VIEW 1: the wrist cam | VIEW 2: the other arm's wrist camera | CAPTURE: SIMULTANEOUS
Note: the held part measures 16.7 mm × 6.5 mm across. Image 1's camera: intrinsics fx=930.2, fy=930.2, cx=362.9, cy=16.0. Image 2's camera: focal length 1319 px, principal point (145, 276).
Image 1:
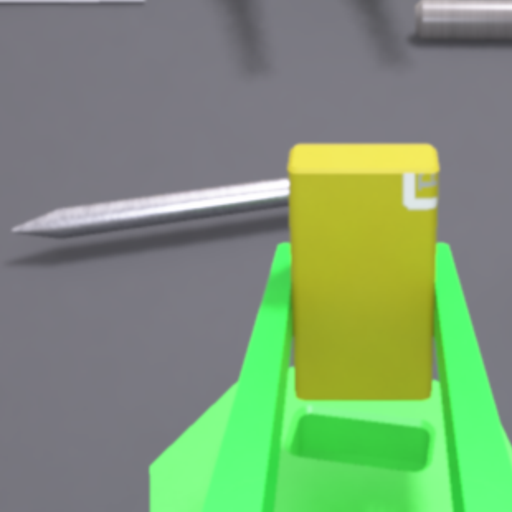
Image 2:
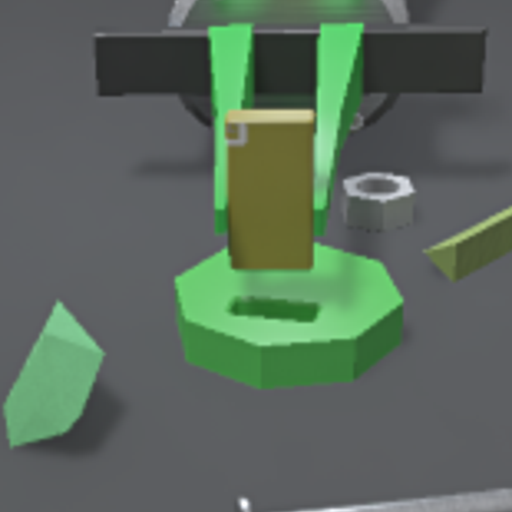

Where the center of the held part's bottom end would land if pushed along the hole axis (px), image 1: (363, 443)
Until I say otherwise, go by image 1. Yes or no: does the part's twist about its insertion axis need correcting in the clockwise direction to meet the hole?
Yes
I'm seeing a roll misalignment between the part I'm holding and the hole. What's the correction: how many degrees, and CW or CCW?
10° CW
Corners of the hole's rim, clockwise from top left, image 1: (300, 407), (431, 424), (425, 469), (286, 451)
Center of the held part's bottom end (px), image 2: (271, 264)
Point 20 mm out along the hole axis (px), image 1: (359, 309)
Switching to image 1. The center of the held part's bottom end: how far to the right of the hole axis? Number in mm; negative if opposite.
0.4
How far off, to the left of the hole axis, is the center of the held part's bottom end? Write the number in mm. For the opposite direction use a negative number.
-0.4
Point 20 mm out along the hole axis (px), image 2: (273, 217)
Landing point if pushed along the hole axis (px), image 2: (271, 306)
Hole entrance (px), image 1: (360, 437)
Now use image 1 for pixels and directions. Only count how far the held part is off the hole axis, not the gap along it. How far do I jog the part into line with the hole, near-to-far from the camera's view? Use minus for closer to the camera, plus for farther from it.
+1.0 mm
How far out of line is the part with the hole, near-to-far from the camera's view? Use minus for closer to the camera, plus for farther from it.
-1.0 mm
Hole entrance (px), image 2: (273, 308)
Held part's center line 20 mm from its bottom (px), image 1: (363, 244)
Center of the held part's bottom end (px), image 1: (363, 384)
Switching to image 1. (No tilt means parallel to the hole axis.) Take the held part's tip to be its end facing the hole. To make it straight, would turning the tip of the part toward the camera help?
No
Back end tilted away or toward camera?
away
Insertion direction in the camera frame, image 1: [0.01, 0.93, 0.36]
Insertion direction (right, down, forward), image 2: [0.04, 0.90, 0.44]
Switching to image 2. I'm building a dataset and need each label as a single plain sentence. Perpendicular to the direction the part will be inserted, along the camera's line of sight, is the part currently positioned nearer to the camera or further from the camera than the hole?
It is positioned further from the camera.
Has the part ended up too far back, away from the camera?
Yes
